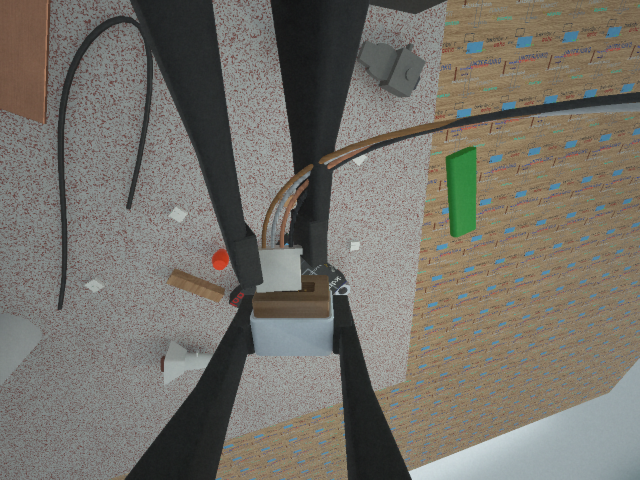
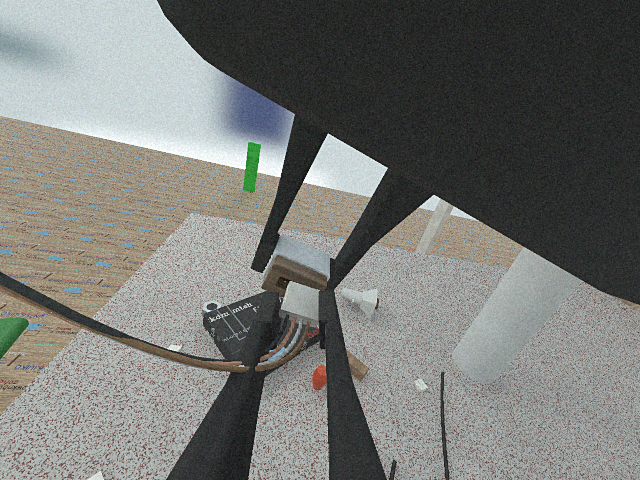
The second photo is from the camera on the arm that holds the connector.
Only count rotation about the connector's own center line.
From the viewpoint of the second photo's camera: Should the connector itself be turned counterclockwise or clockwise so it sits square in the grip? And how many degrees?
Counterclockwise, 22°
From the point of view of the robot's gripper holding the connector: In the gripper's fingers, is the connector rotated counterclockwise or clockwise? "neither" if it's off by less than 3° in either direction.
Clockwise
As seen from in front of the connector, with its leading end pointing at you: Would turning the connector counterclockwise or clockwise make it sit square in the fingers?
Clockwise
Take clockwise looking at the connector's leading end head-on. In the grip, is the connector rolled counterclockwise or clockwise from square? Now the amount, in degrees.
Counterclockwise, 22°
